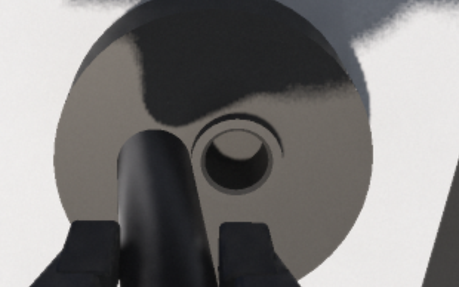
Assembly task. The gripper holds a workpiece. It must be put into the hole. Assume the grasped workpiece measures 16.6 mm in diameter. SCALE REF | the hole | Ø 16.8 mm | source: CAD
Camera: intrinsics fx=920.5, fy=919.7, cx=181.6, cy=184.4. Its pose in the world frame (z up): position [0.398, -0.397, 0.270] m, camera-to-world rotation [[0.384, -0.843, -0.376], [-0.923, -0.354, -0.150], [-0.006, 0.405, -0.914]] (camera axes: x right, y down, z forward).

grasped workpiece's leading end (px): (153, 163)
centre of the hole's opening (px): (236, 162)
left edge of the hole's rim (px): (204, 163)
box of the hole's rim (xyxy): [204, 132, 268, 191]
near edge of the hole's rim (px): (236, 132)
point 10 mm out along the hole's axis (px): (238, 177)
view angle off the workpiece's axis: 22°
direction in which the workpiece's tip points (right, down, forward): [-0.07, -0.40, 0.91]
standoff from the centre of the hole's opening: 33.0 mm
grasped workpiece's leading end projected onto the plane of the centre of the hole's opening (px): (158, 114)

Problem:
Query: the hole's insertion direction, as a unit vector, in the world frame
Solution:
[0.00, 0.00, -1.00]

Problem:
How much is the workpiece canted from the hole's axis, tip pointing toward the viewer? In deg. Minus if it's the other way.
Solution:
0

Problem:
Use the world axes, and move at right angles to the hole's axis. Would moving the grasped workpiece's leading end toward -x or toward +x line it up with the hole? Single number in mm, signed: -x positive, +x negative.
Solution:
+4.4

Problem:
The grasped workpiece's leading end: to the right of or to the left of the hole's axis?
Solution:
left

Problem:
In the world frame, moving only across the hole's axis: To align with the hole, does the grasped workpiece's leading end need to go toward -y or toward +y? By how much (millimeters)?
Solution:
-y, 24.1 mm

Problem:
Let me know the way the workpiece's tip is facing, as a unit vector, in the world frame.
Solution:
[-0.04, 0.07, -1.00]

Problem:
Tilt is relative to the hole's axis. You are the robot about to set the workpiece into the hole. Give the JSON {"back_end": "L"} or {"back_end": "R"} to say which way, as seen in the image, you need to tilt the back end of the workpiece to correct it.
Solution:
{"back_end": "L"}

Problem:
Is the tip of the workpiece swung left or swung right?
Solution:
It's swung left.

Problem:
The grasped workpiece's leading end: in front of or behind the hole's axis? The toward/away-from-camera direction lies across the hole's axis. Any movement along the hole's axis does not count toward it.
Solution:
in front

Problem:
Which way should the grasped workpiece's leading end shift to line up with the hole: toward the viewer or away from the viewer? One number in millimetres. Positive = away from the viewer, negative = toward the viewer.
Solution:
+14.0

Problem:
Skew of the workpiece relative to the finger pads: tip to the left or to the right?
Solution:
left
